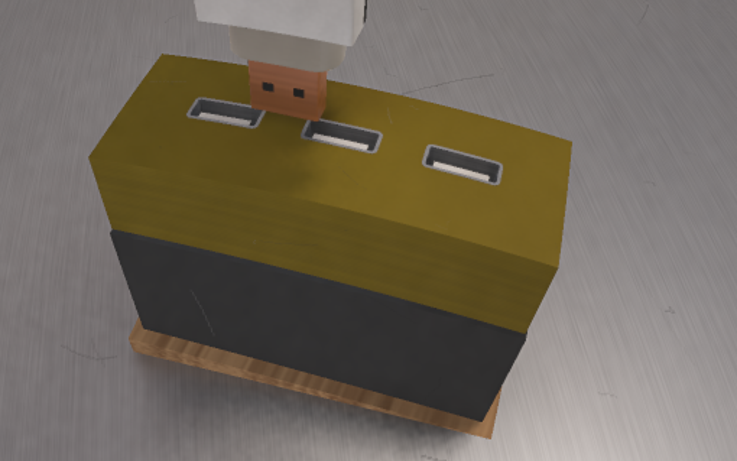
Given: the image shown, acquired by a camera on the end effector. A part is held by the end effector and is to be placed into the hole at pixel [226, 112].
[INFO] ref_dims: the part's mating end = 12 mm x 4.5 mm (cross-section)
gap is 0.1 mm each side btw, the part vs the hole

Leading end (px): (288, 107)
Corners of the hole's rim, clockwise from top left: (199, 99), (263, 110), (254, 126), (189, 115)
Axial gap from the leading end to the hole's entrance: 4 mm
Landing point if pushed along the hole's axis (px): (288, 123)
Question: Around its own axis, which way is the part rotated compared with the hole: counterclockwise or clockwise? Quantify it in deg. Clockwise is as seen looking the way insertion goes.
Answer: 1° clockwise
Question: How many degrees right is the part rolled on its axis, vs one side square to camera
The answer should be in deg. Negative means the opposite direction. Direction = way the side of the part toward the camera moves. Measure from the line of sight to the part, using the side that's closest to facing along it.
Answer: -20
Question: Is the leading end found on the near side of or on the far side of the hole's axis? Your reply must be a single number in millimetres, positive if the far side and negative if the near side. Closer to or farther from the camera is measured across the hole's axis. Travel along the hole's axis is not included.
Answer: -4
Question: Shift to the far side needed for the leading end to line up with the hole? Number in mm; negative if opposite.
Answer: 4
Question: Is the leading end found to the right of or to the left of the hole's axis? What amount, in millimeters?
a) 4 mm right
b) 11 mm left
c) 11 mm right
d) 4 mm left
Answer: c
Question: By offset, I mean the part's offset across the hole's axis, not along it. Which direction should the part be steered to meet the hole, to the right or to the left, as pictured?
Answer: It should be steered to the left.
